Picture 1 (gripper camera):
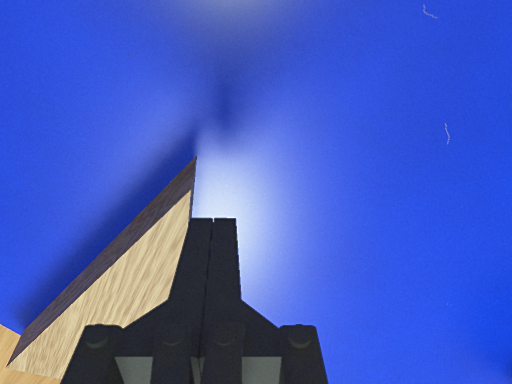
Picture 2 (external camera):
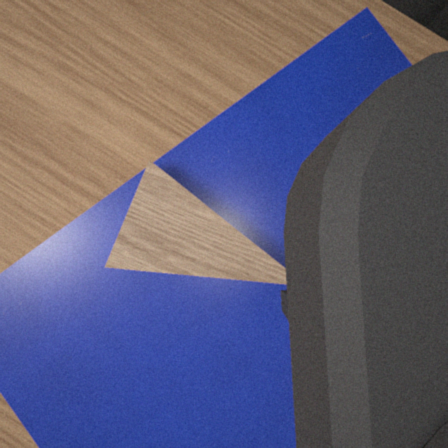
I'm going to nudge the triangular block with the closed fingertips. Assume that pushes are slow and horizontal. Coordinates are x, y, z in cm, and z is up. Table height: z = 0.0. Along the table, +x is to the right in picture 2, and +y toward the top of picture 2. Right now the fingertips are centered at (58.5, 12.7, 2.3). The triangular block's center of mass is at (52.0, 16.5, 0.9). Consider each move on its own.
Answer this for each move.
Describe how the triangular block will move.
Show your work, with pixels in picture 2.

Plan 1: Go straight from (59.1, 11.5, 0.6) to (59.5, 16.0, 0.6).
Center of mass: (188, 237)
Path: (294, 311) to (300, 244)
Looking along the push, its line passes 7.6 cm right of the center of mass.
Pushing on the right turns it counterclockwise.
Answer: It slides, and turns counterclockwise by about 20° (seen from above).

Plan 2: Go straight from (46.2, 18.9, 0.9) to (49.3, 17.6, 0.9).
Center of mass: (188, 237)
Path: (102, 201) to (148, 220)
The line of the push goes through the center of mass.
That leaves almost no lever to turn it.
Answer: It slides along with almost no turn.

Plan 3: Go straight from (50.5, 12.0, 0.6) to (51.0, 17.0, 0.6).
Center of mass: (188, 237)
Path: (167, 303) to (174, 229)
Looking along the push, its line passes 1.1 cm left of the center of mass.
Pushing on the left turns it clockwise.
Answer: It slides, and turns clockwise by about 20° (seen from above).

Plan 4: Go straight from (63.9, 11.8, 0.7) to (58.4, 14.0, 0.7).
Center of mass: (188, 237)
Path: (366, 306) to (284, 273)
Looking along the push, its line passes 0.1 cm right of the center of mass.
That leaves almost no lever to turn it.
Answer: It slides along with almost no turn.

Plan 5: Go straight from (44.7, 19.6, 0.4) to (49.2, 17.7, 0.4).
Center of mass: (188, 237)
Path: (84, 192) to (149, 218)
Looking along the push, its line passes 0.1 cm left of the center of mass.
That leaves almost no lever to turn it.
Answer: It slides along with almost no turn.

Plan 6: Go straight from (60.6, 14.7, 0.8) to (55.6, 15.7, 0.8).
Center of mass: (188, 237)
Path: (318, 263) to (242, 248)
The line of the push goes through the center of mass.
The fingertip meets that side 63° from head-on, so it slides along it, and the force ends up left of the center of mass.
That turns it clockwise.
Answer: It slides, and turns clockwise by about 15° (seen from above).
